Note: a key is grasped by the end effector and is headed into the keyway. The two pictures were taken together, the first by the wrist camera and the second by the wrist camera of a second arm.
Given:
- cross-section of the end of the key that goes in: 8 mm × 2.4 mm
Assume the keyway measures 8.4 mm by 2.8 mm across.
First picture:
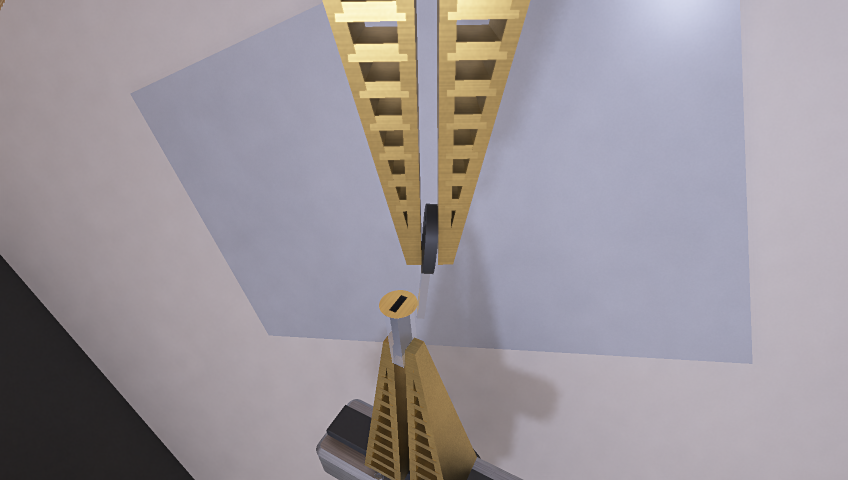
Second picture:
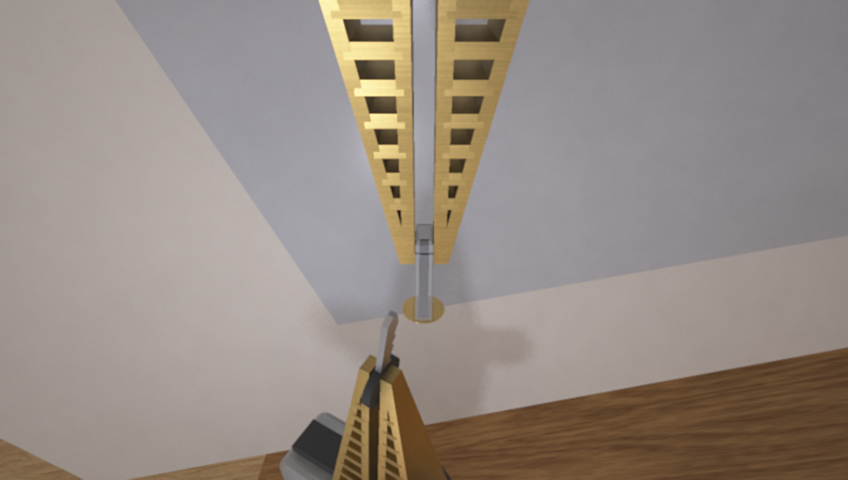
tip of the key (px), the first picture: (420, 315)
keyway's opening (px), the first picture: (398, 303)
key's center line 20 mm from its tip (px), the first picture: (425, 274)
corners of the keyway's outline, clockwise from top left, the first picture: (401, 295), (407, 297), (395, 312), (388, 310)
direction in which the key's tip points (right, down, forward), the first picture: [-0.08, 0.75, 0.65]
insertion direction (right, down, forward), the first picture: [0.06, 0.79, 0.61]
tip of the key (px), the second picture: (392, 313)
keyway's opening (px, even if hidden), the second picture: (423, 308)
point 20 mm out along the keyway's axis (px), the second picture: (422, 350)
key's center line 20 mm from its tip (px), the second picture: (385, 354)
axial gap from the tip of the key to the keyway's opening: 0.7 mm
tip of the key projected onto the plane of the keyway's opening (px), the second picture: (392, 312)
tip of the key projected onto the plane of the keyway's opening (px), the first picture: (420, 316)
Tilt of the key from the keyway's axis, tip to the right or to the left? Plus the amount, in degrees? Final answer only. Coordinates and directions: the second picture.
right, 8°
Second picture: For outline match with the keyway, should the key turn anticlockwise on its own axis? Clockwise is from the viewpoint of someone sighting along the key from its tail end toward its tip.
no
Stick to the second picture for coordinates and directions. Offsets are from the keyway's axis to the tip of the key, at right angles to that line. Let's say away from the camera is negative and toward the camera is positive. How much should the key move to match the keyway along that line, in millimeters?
-1.5 mm
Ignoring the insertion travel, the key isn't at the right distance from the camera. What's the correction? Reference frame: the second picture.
Move it farther from the camera.
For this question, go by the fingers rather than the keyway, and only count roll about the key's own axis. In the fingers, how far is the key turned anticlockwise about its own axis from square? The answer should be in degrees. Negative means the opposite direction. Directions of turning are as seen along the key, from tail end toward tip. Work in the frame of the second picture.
0
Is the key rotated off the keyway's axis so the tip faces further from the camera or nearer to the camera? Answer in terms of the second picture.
nearer
